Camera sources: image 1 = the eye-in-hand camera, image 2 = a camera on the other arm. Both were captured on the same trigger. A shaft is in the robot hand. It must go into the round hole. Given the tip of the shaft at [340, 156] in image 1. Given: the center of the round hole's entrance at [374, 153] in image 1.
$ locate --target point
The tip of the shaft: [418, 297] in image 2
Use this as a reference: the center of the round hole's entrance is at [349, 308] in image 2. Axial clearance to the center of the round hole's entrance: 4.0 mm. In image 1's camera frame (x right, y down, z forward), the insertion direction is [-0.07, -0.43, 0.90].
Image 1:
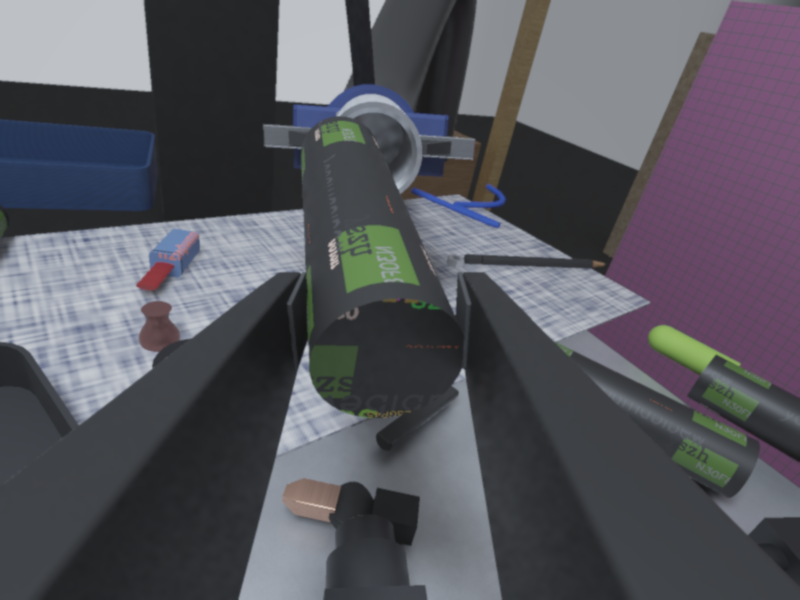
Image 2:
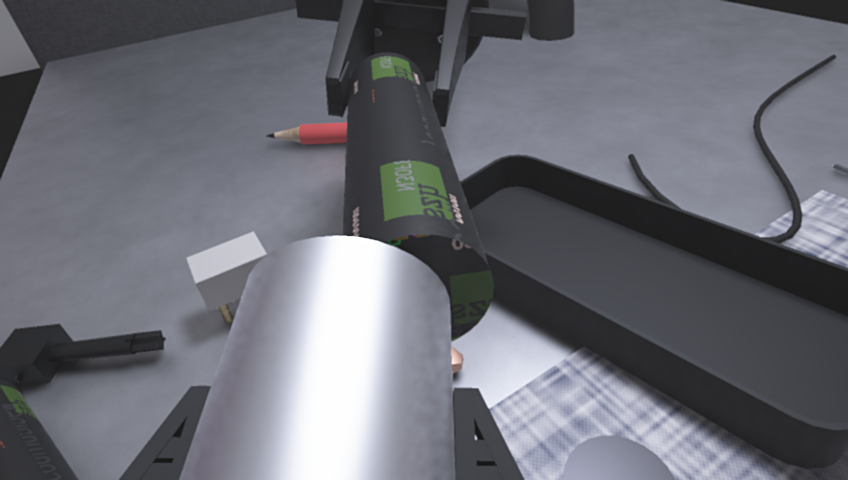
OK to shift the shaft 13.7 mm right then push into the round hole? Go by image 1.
No. Swing the shaft's tail end 6 degrees left and 10 degrees up in the image, pivoting on its tip. Then make that move, and slide it straight in.
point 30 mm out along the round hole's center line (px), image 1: [376, 166]
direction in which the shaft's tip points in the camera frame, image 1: [-0.18, -0.57, 0.80]
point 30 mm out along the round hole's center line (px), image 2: [363, 209]
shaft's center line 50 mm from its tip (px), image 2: [400, 181]
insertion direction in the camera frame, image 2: [-0.01, 0.70, -0.71]
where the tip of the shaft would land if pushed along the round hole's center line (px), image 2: [417, 313]
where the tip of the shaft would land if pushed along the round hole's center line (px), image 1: [341, 154]
